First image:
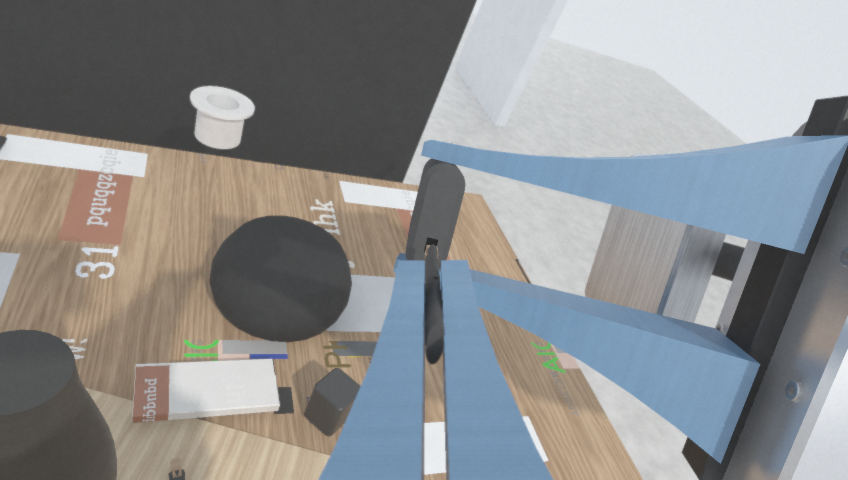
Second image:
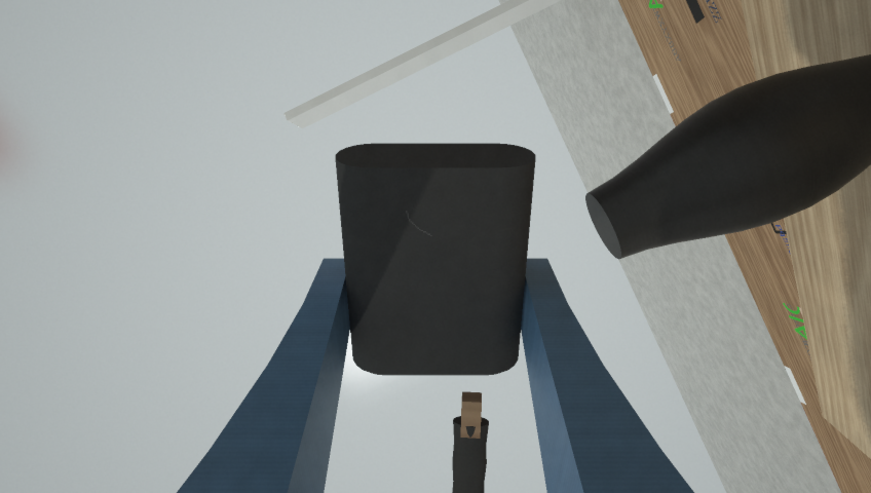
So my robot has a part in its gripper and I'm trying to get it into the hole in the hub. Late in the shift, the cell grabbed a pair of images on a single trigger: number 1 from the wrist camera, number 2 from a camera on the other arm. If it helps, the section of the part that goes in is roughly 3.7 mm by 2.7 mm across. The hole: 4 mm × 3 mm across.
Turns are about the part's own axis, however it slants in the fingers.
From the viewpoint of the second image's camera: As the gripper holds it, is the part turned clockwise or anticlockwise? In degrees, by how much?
10° anticlockwise
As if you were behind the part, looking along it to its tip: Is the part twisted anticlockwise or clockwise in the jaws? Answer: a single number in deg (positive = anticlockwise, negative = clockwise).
-10
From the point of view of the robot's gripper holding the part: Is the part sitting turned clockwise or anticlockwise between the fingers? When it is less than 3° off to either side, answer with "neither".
Clockwise
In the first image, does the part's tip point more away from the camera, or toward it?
Away
